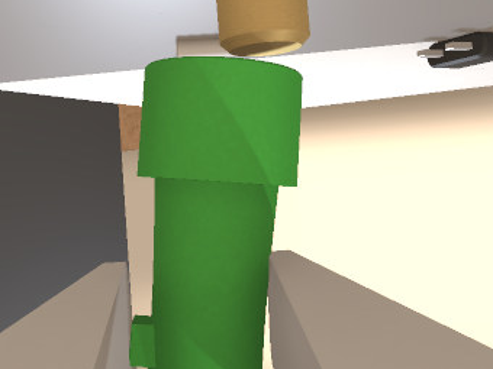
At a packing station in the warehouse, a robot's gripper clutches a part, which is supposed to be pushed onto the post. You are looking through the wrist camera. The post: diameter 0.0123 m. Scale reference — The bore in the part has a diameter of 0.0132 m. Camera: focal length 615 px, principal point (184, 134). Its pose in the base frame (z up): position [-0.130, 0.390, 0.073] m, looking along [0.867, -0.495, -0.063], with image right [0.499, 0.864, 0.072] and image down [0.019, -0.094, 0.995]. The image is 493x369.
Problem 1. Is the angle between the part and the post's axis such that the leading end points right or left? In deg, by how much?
right, 8°
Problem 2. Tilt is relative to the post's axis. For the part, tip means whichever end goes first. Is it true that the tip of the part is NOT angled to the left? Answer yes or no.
yes
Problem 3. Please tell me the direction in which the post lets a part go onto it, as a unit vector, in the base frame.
[0.00, 0.00, -1.00]
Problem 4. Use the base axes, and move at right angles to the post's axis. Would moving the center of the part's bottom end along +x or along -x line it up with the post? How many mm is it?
+x, 3.8 mm
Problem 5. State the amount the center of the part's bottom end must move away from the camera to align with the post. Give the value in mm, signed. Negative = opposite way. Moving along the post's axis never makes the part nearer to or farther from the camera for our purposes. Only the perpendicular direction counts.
1.5
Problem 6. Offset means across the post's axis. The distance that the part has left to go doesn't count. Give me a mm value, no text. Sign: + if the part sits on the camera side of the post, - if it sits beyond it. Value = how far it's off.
1.5
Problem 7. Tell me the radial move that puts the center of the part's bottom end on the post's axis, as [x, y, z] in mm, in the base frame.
[3.8, 4.8, 0.0]
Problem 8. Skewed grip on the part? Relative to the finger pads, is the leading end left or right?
right
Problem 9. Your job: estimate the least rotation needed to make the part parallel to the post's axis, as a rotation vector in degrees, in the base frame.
[-6, 5, 0]
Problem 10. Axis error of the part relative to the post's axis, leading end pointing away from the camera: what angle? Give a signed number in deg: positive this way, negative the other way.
2
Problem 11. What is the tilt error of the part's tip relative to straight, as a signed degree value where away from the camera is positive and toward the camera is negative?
+2°
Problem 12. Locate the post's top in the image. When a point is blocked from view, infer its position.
(265, 49)
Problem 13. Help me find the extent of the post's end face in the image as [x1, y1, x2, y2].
[229, 41, 301, 56]
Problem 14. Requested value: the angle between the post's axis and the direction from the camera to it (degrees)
79°
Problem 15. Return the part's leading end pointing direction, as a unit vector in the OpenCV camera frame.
[0.07, -0.99, 0.08]
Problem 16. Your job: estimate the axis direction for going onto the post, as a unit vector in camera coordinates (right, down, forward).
[-0.07, -1.00, 0.06]
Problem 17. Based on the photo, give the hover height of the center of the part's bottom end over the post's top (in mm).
2.9 mm
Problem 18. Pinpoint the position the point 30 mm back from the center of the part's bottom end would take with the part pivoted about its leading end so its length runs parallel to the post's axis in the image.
(240, 298)
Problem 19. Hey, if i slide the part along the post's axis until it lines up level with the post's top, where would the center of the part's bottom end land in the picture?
(221, 51)
